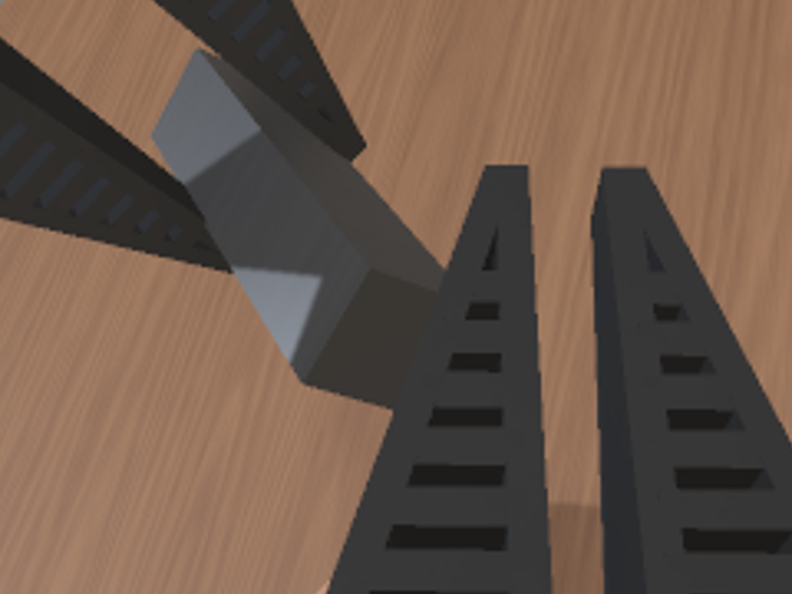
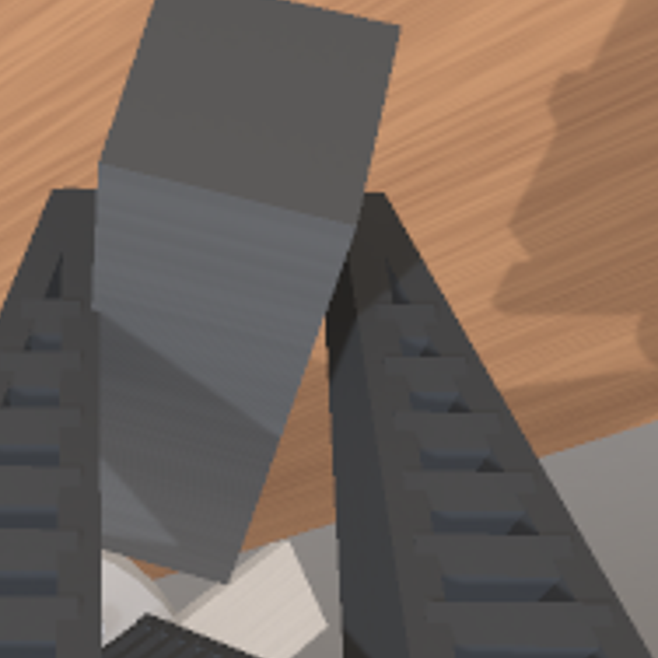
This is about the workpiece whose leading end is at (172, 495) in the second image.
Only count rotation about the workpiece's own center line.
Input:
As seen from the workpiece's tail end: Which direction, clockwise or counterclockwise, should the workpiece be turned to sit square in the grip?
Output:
counterclockwise
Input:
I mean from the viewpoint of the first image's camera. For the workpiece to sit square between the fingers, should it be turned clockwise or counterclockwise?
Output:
clockwise
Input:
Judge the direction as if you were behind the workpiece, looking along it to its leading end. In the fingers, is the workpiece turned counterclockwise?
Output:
no
